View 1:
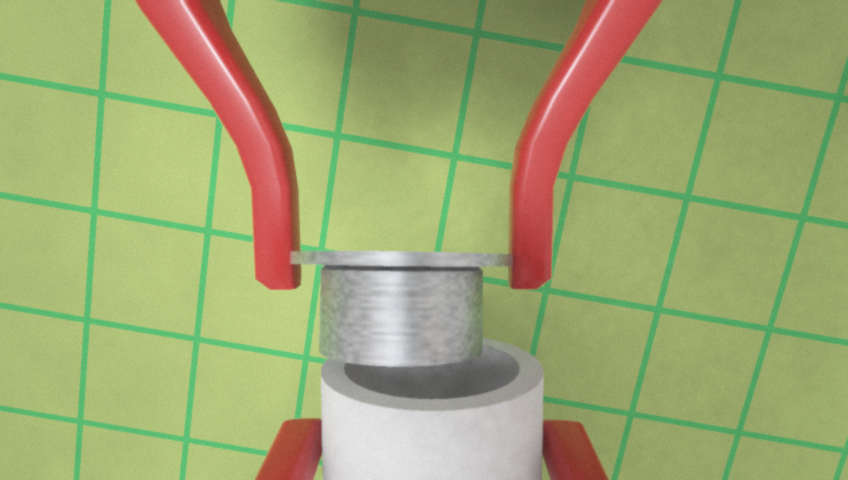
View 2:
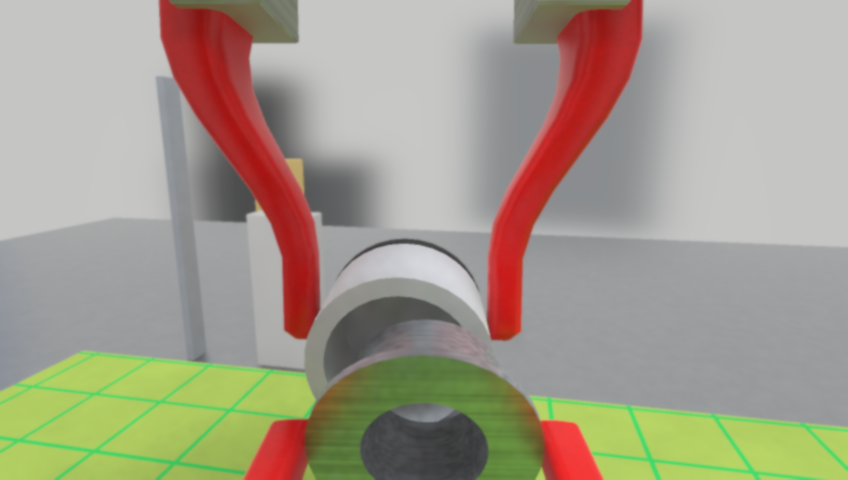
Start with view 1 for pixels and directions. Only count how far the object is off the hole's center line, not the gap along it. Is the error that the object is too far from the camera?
Yes

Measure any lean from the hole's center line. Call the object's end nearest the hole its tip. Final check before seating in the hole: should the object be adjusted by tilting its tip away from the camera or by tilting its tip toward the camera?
It should be adjusted by tilting its tip 7° away from the camera.

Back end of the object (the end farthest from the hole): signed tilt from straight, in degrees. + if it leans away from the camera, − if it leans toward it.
7°

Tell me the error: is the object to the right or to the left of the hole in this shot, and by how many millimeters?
To the left, 5 millimeters

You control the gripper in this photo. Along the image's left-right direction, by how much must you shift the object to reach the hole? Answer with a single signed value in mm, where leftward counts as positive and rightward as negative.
-5 mm
